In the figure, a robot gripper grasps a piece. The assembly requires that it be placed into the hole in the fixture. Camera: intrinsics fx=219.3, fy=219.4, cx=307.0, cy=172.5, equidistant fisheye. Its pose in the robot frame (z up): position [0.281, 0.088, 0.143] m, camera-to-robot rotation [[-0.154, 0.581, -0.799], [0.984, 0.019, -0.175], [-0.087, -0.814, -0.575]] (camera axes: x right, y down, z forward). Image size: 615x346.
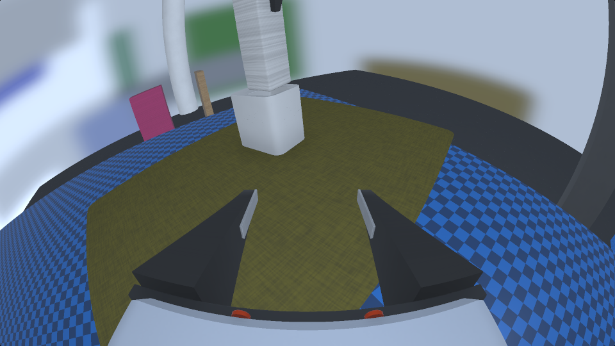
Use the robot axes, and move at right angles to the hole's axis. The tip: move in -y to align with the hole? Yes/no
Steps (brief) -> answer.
Move right ≈ -1.5 mm, along [-0.34, 0.94, 0.00]
Move away from the camera ≈ 4.9 mm, along [-0.94, -0.34, 0.00]
y: -1.5 × 0.94 + 4.9 × -0.34 = -3.1 mm
Answer: yes
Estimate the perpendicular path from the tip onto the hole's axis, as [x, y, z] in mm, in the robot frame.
[-4.1, -3.1, 0.0]
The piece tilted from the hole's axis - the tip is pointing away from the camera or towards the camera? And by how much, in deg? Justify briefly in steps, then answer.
If it were straight, the piece would be seen about 79° from end-on
It's seen about 74° from end-on
Its back end leans 79 - 74 = 5° towards the camera, so its tip points away from the camera
Answer: away, 5°
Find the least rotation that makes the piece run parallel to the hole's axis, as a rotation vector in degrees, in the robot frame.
[1, -5, 0]
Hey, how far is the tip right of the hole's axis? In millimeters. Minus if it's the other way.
1.5
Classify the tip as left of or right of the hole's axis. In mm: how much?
right, 1.5 mm
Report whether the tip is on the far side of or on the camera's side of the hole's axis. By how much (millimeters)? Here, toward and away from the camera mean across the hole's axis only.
Unclear from this view: probably between 18.0 mm to the camera's side and 8.0 mm to the far side. A closer look or another angle would help.
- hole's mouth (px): [269, 90]
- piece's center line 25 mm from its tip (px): [266, 66]
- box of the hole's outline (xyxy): [246, 86, 291, 95]
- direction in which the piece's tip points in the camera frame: [0.08, 0.76, 0.64]
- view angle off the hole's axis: 78°
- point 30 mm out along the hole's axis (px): [265, 68]
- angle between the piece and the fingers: 11°
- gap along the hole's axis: 7.7 mm
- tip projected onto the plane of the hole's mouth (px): [270, 91]
